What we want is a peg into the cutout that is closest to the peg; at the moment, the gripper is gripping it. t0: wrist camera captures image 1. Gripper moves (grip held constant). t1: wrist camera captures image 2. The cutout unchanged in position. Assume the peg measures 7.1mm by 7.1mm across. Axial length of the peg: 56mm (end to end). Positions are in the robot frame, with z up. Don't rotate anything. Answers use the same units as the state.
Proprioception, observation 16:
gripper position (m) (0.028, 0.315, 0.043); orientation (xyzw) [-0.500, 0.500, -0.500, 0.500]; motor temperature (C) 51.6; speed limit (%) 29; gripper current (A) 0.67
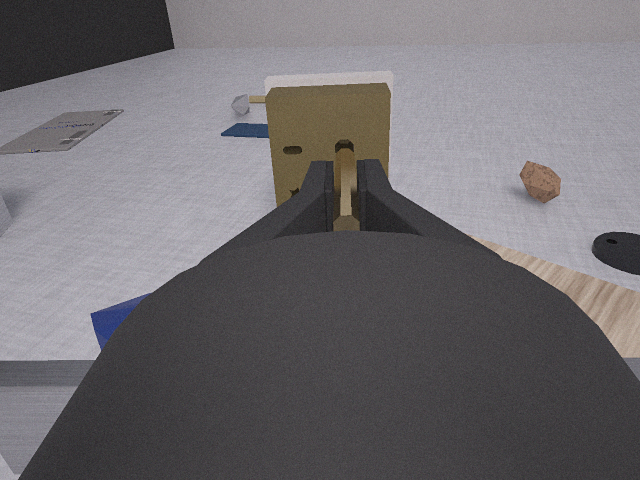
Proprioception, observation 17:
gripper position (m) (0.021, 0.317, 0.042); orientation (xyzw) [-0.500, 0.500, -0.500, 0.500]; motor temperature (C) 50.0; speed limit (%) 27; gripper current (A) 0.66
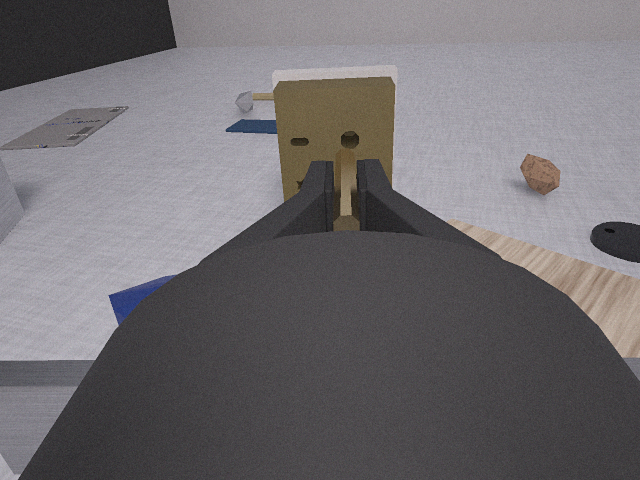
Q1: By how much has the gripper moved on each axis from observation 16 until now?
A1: (-0.007, 0.002, -0.001)
